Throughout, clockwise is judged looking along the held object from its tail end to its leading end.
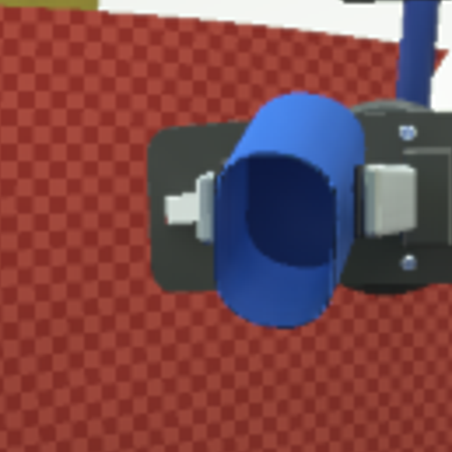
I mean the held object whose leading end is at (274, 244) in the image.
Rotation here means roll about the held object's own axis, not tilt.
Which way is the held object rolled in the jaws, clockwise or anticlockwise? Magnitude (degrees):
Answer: Anticlockwise, 12°
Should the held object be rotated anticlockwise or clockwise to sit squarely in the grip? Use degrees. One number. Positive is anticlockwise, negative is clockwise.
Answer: -12
